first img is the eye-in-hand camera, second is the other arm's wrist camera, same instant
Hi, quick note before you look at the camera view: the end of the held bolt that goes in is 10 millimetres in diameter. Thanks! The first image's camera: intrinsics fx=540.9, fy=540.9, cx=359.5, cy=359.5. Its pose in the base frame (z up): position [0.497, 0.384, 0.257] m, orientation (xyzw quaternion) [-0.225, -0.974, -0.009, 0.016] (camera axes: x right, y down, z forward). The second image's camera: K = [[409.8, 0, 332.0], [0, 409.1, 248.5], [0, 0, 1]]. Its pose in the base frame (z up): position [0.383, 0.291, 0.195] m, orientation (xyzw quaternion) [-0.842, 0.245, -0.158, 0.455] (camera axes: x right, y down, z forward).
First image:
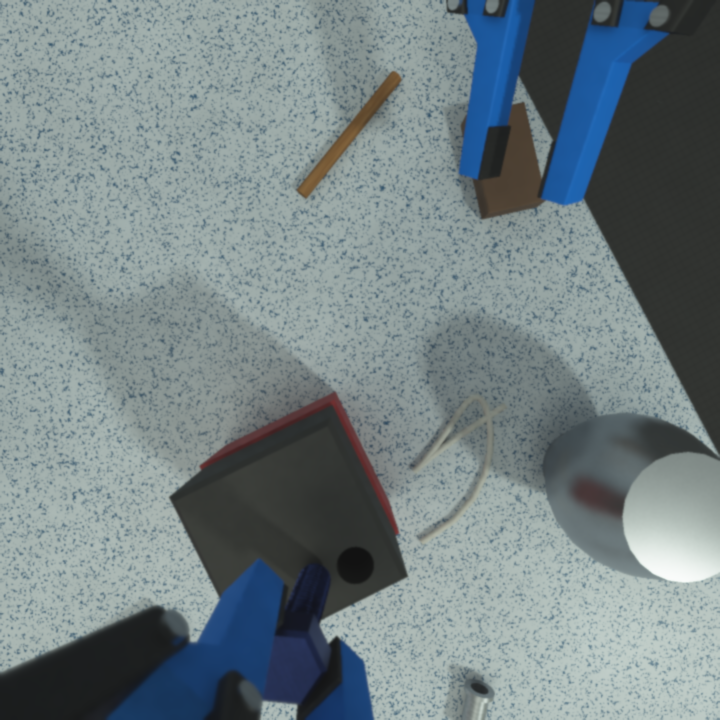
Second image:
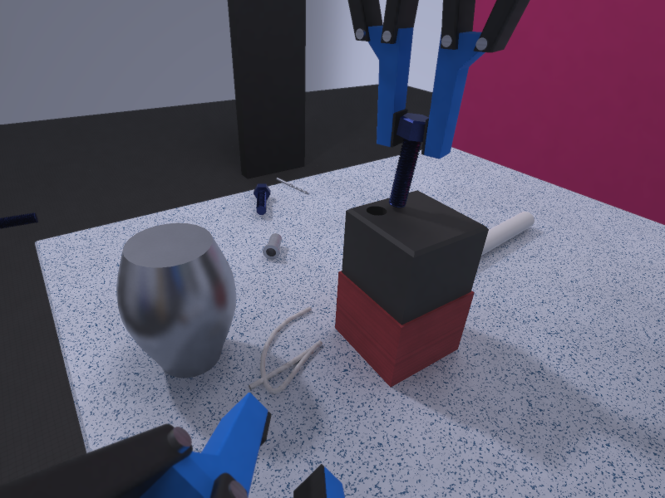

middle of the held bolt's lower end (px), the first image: (315, 578)
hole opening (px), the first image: (355, 565)
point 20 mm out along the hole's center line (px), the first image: (357, 594)
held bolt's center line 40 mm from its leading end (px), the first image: (291, 647)
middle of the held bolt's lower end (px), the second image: (397, 204)
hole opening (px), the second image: (376, 210)
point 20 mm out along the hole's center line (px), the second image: (380, 177)
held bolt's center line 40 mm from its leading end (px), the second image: (413, 134)
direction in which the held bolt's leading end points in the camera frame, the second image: [-0.13, 0.83, 0.54]
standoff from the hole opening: 2.4 mm
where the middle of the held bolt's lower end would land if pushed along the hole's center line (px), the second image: (396, 207)
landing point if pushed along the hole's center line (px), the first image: (315, 575)
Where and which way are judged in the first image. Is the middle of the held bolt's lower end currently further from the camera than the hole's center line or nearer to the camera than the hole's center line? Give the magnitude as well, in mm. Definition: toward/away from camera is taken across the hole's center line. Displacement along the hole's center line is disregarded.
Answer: further, 3.3 mm
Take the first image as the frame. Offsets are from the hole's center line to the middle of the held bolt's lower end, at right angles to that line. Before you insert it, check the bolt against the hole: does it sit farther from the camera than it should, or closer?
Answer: Farther
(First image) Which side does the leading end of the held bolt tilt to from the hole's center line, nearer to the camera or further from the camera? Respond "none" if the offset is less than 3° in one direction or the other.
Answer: none
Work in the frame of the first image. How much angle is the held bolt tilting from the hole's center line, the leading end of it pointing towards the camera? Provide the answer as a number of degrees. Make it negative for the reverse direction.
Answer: -1
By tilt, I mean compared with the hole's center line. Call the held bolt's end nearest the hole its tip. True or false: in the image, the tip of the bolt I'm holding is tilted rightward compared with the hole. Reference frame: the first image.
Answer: True
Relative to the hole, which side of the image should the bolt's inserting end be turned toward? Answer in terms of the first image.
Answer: Left
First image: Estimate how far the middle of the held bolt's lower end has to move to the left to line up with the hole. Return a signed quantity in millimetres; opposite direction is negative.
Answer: -12.1
